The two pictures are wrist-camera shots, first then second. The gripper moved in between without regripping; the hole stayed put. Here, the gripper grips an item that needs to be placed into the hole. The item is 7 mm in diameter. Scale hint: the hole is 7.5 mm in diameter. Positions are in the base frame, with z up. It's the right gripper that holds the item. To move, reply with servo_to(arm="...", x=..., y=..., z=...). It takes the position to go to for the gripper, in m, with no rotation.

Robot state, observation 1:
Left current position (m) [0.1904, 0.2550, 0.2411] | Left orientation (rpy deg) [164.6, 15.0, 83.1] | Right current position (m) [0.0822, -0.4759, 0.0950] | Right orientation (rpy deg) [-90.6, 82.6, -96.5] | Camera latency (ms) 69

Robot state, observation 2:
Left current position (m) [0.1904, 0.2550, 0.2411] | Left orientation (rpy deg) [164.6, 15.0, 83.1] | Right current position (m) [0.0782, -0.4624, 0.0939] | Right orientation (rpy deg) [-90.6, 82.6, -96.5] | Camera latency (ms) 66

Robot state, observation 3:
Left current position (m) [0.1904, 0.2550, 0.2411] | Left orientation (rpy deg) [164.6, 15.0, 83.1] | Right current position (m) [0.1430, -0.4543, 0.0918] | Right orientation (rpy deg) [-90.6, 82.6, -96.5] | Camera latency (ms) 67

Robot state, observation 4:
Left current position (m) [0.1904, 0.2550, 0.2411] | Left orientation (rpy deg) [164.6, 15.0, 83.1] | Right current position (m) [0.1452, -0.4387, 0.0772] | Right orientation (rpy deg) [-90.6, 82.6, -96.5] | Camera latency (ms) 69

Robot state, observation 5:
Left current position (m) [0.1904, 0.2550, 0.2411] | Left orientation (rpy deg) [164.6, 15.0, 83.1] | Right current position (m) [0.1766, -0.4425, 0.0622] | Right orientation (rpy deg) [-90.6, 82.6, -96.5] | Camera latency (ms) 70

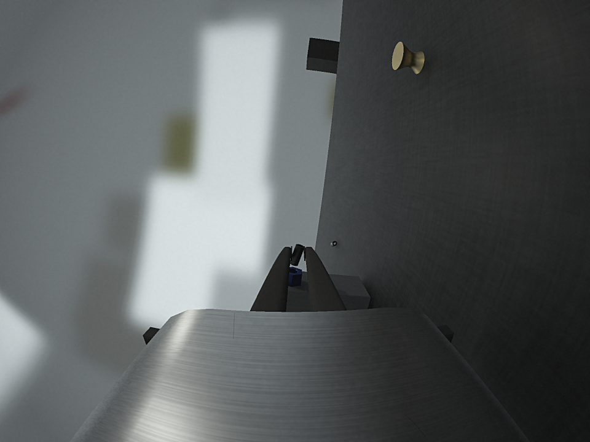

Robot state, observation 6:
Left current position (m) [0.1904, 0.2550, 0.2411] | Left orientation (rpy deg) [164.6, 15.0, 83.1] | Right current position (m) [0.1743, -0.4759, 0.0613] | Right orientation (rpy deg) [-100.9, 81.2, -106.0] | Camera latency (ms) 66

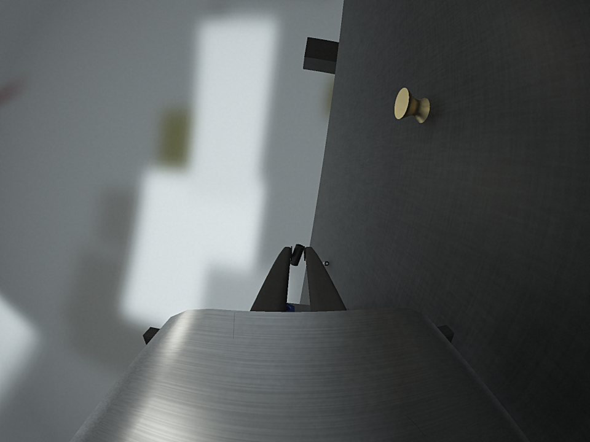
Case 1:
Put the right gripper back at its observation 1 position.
servo_to(arm="right", x=0.0822, y=-0.4759, z=0.0950)

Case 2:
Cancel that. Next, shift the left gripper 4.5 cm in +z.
servo_to(arm="left", x=0.1904, y=0.2550, z=0.2861)
